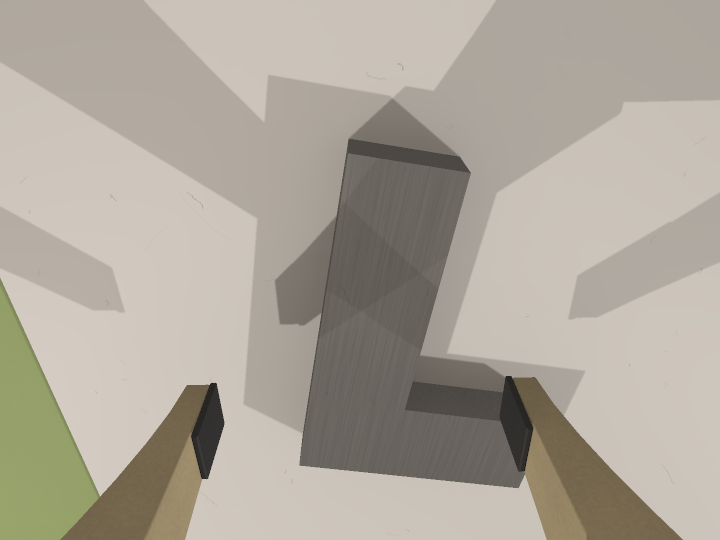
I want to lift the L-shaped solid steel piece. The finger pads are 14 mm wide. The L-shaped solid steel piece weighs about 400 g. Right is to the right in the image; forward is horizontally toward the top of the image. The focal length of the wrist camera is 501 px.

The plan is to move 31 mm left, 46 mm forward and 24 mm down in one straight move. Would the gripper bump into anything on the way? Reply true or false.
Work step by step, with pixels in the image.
Path of the gripper's tip: [361, 399] to [241, 203]
Height above the table: 21 mm to -3 mm
After 34 mm, a finger hits the L-shaped solid steel piece at [441, 273].
Answer: true
